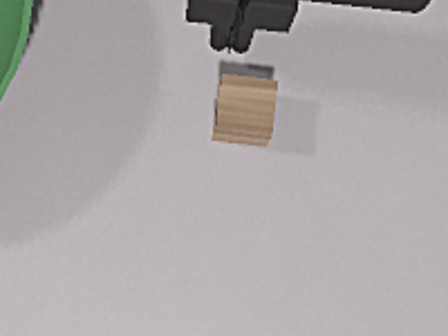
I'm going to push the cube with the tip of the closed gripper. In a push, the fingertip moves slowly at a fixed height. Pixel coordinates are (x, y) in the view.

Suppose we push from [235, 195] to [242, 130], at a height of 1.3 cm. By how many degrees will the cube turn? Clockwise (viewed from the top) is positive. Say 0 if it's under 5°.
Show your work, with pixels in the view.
In the view, it goes mostly up.
The center of mass is at [244, 111].
The push's line passes through the center of mass.
Pushing up, through the center of mass, slides it with almost no turn.
Answer: 0
